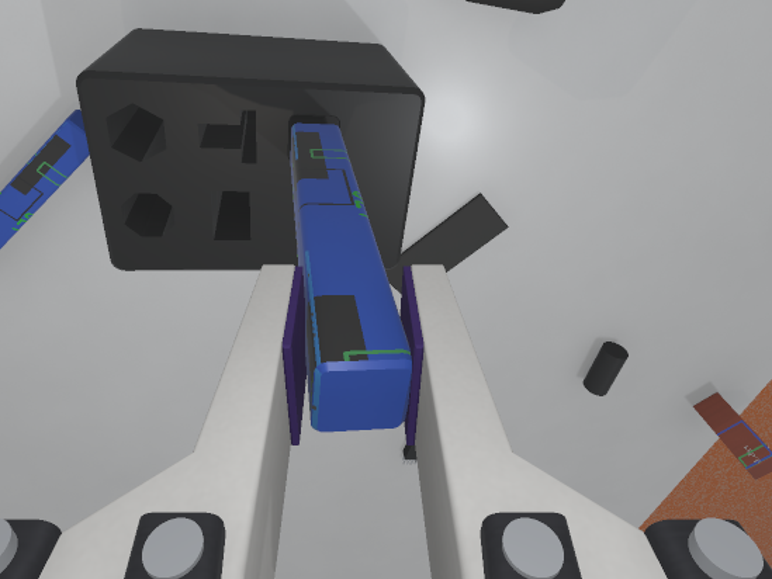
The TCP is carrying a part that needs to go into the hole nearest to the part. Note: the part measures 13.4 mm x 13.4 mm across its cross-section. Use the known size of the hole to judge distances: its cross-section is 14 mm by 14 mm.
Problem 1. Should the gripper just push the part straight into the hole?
Yes. It's lined up and straight, so slide it straight in.

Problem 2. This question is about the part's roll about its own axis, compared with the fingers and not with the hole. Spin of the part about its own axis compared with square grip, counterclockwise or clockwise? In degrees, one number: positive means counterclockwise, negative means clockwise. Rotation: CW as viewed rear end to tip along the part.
-5

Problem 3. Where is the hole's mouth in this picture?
[313, 139]

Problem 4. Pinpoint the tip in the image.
[314, 145]

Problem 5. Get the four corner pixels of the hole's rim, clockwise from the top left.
[289, 115], [339, 117], [336, 163], [288, 161]

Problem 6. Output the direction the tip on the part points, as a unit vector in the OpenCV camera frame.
[-0.13, -0.53, 0.84]

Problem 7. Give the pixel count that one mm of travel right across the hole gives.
3.5

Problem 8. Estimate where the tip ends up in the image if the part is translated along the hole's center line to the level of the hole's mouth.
[313, 140]

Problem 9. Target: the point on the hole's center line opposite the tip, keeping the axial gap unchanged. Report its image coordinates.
[314, 145]
